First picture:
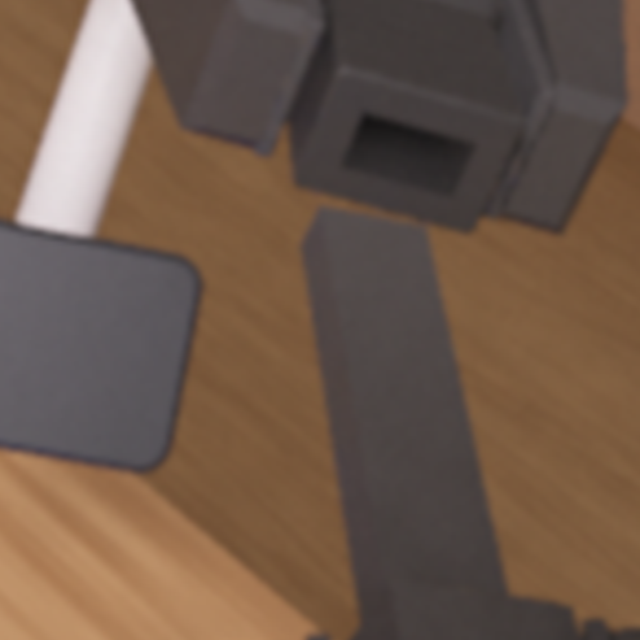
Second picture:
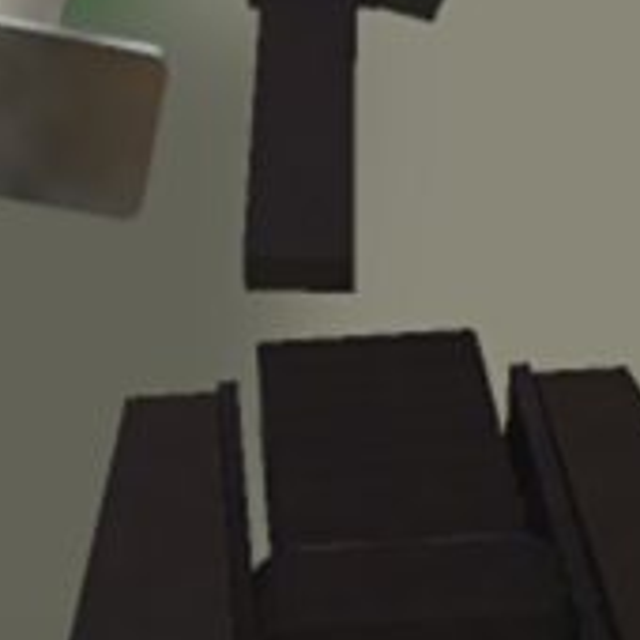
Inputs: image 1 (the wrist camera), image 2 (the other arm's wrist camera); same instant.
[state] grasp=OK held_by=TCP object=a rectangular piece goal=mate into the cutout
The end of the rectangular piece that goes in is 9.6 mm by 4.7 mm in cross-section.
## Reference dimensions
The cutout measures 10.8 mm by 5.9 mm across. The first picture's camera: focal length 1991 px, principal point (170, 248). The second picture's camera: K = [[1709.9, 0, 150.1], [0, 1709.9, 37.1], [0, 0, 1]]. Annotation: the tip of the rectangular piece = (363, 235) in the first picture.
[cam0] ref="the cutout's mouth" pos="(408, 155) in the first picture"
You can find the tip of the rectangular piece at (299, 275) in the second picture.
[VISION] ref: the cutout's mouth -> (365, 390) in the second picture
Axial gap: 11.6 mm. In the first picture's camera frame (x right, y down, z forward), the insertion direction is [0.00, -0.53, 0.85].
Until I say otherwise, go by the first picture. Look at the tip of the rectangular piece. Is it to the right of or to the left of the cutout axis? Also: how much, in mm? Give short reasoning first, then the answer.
Tip at (363, 235), cutout at (408, 155)
Gap along the axis ≈ 11.6 mm
Pushed straight in, it lands at (351, 167)
Its miss has a component of 57.4 px to the left
Scale that way ≈ 11.35 px/mm
Offset = 57.4 / 11.35 = 5.1 mm
So: left, 5.1 mm

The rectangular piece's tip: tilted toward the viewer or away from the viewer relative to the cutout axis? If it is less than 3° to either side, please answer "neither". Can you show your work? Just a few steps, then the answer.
Tip at (363, 235)
30 mm back along its center line: (416, 515)
If it were straight, that would be at (399, 454)
The difference has a component of 69.5 px away from the viewer
At about 10.78 px/mm, that's 69.5 / 10.78 = 6.4 mm
Its tail end leans asin(6.4 / 30) = 12° that way, so its tip points toward the viewer
So: toward

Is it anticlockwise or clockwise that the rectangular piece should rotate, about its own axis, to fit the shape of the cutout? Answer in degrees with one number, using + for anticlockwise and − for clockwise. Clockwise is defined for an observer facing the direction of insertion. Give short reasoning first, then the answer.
Across its tip, its midline runs from (309, 224) to (415, 245)
Matched to the cutout, that would run from (309, 224) to (415, 245)
So it's rolled about 0°
So: 0

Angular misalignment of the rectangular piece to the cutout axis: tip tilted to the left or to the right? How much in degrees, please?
left, 1°

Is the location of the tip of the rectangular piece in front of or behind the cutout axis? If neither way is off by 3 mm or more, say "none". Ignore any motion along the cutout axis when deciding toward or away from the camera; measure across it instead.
none
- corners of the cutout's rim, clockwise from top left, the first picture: (362, 111), (477, 143), (452, 198), (339, 166)
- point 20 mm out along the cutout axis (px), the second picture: (338, 234)
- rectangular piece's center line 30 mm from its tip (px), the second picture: (307, 37)
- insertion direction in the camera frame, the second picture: [0.01, 0.53, -0.85]
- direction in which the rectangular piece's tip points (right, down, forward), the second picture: [-0.09, 0.68, -0.73]
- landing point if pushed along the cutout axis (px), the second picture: (312, 369)

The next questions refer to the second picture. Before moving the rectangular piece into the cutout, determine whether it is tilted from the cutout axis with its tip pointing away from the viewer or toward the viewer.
away

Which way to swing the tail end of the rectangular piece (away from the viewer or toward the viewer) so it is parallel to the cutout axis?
away
